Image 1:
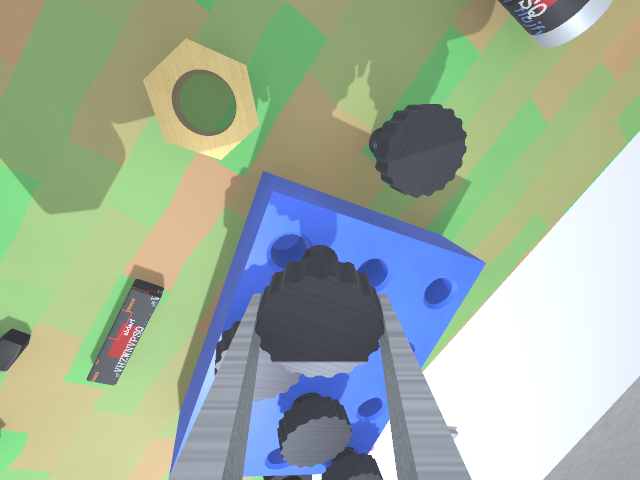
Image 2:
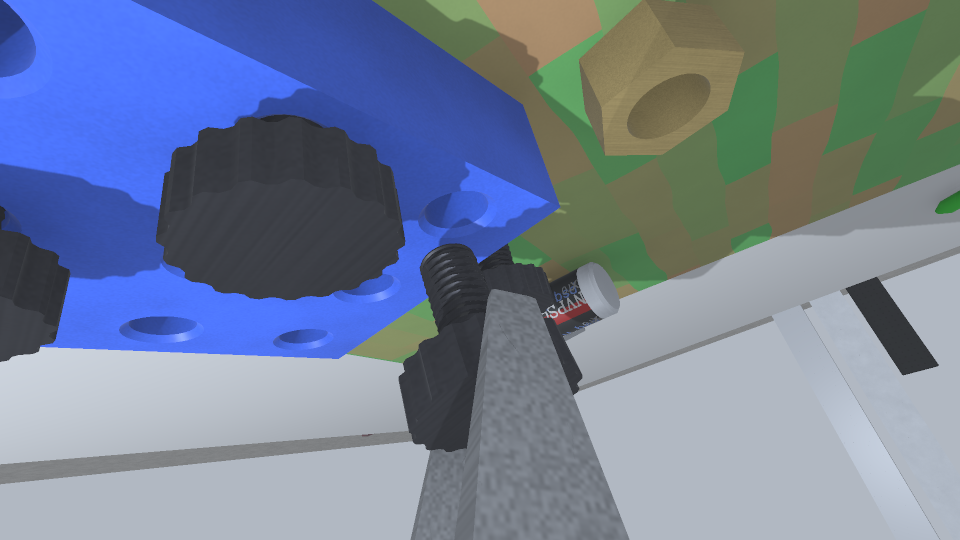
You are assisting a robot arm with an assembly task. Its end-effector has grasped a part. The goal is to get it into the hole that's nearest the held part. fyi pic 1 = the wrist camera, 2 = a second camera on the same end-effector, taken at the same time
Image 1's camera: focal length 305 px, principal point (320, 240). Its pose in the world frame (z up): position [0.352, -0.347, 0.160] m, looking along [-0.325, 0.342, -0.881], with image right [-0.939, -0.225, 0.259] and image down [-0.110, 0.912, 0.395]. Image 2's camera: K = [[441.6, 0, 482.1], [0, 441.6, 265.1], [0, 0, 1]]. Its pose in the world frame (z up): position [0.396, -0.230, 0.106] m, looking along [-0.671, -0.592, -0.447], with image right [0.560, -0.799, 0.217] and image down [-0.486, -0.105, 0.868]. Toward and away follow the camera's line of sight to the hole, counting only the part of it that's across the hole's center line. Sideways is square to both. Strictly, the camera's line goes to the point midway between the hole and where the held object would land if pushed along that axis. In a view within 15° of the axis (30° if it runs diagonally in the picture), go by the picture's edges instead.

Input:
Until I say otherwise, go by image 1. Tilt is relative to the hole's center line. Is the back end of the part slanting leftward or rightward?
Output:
It slants leftward.
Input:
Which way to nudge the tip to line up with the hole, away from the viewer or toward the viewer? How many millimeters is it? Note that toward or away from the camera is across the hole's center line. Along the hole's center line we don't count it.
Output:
5 mm toward
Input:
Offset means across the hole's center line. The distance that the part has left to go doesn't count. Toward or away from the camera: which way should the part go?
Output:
Toward the camera
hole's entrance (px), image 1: (290, 253)
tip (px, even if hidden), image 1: (319, 260)
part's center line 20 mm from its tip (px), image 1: (319, 286)
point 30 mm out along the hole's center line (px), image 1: (305, 290)
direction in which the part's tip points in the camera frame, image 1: [0.00, -0.41, 0.91]
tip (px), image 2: (447, 262)
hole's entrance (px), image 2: (458, 216)
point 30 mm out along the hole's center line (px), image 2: (482, 320)
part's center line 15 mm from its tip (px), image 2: (462, 304)
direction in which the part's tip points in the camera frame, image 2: [-0.30, -0.71, 0.64]
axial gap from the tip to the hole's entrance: 8 mm
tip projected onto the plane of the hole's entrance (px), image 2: (442, 239)
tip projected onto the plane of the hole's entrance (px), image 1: (315, 252)
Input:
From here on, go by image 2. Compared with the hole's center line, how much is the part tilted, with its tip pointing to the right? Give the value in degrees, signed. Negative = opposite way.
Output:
-5.9
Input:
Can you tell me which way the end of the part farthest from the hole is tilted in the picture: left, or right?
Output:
Right
